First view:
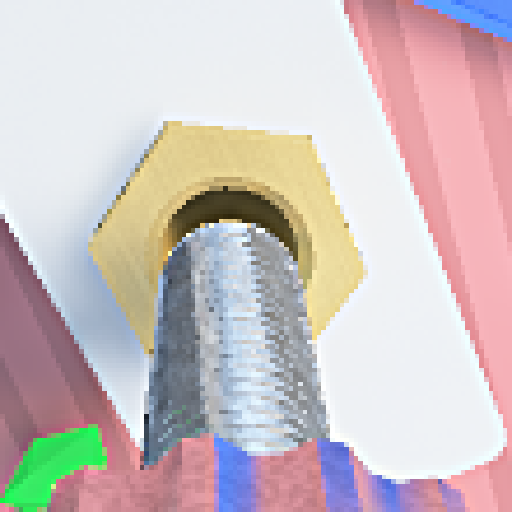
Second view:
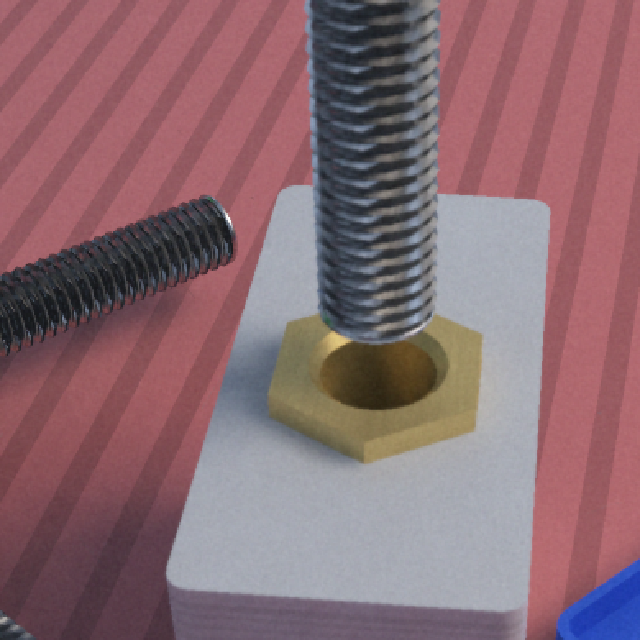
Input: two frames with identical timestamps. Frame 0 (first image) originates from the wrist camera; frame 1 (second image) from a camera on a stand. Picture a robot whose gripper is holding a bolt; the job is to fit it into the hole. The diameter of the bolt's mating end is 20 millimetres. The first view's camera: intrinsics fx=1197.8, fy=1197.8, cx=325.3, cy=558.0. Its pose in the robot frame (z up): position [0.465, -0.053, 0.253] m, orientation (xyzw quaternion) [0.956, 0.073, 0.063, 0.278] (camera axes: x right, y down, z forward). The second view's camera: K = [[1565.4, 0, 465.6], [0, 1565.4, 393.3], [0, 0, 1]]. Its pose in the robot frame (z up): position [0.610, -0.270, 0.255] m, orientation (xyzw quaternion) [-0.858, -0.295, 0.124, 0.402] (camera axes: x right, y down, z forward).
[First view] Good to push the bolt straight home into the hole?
Yes. It's lined up and straight, so slide it straight in.
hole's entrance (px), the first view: (229,261)
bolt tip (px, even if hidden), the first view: (231,290)
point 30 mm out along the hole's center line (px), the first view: (233,342)
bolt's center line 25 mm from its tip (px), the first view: (234,364)
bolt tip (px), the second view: (377,310)
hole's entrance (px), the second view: (378,364)
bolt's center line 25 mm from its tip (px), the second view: (375,183)
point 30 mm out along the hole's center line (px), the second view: (376,218)
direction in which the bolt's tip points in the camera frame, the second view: [-0.02, 0.76, 0.65]
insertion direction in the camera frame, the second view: [-0.02, 0.76, 0.65]
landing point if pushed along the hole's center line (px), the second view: (378,364)
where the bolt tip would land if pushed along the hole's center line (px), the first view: (229,261)
